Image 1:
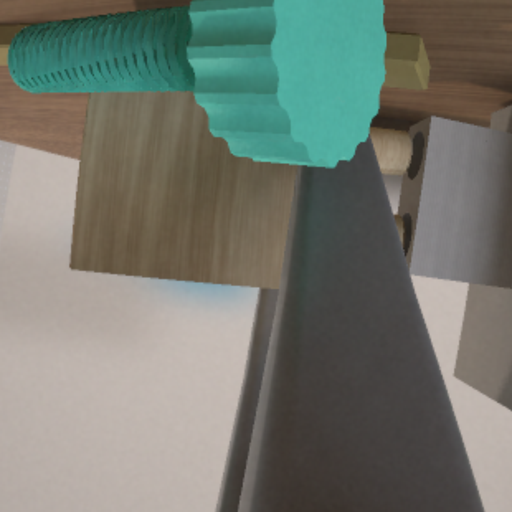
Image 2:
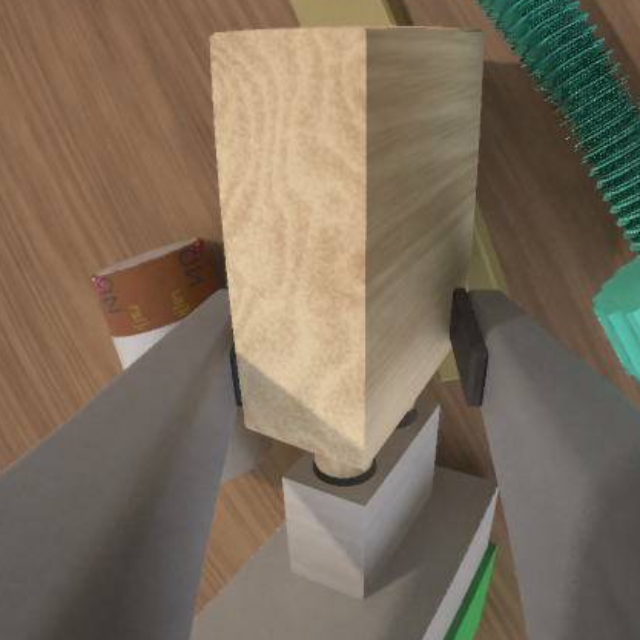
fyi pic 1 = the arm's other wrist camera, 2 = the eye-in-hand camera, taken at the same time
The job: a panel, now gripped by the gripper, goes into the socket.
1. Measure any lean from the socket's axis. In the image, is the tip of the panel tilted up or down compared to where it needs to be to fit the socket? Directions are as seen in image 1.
up
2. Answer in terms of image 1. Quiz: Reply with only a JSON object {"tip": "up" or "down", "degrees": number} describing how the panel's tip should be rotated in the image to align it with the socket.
{"tip": "down", "degrees": 4}
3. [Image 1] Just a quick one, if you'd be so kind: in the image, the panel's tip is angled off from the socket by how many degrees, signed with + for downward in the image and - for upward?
-4°
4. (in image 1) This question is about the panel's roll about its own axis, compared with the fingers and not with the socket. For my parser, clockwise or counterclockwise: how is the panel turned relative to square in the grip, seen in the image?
clockwise
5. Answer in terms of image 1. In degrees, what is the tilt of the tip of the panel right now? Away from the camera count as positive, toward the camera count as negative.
+2°
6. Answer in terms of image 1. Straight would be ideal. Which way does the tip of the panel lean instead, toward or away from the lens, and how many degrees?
Away from the lens, 2°
